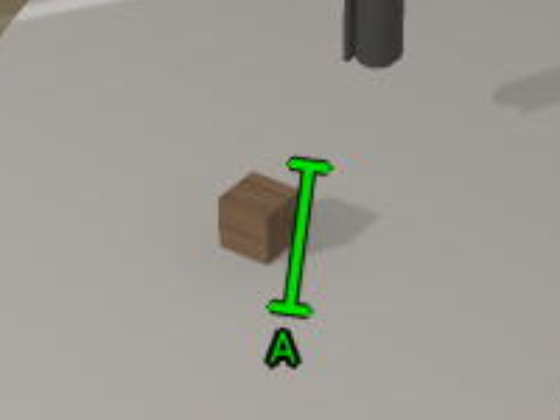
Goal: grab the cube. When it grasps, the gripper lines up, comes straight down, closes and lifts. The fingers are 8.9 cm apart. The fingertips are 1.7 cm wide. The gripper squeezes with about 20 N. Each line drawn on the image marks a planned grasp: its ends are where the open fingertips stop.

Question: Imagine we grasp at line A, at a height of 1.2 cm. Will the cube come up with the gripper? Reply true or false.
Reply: false
